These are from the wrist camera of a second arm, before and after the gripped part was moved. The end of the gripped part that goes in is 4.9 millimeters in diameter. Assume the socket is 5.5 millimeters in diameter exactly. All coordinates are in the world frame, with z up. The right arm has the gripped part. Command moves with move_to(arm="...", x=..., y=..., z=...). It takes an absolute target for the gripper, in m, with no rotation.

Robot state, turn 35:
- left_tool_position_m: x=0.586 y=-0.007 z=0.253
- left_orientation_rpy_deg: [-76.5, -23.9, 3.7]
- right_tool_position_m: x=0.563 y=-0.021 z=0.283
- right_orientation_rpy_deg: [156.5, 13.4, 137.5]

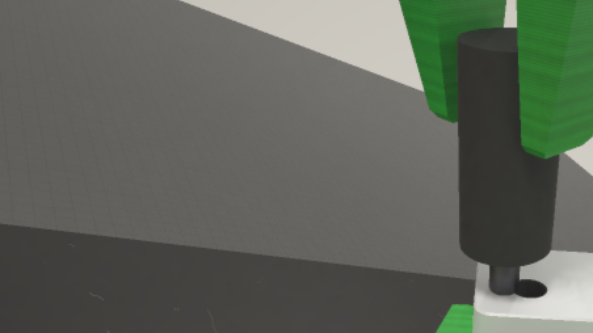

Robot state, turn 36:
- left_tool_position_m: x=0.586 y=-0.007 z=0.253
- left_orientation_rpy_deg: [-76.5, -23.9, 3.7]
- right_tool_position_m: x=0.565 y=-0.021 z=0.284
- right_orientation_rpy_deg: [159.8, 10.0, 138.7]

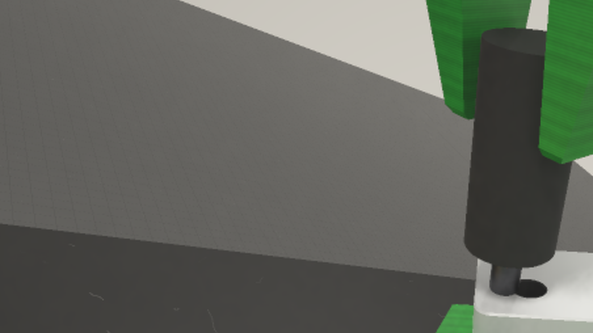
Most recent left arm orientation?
[-76.5, -23.9, 3.7]
